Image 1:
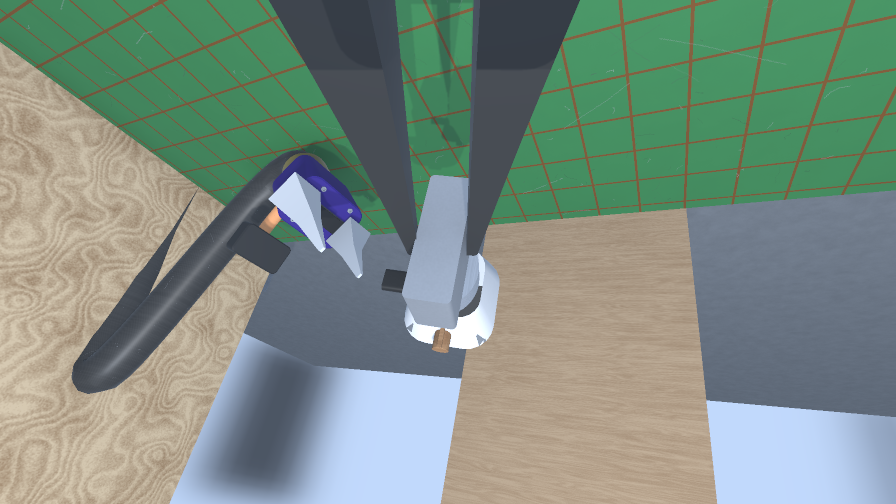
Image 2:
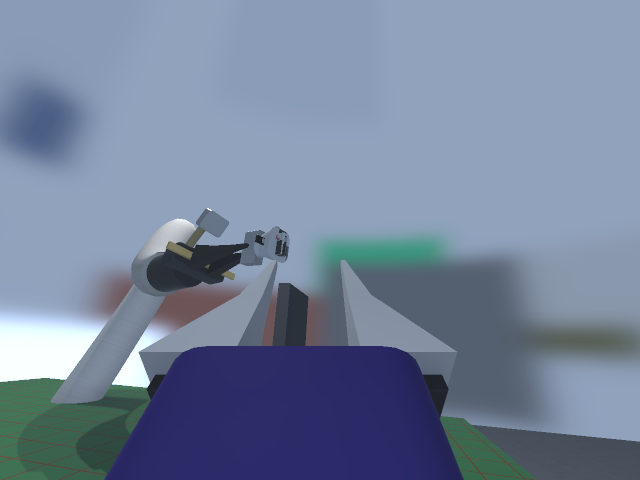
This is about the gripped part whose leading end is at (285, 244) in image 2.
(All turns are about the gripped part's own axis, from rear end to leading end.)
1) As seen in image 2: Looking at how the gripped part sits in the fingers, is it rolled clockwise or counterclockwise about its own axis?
counterclockwise
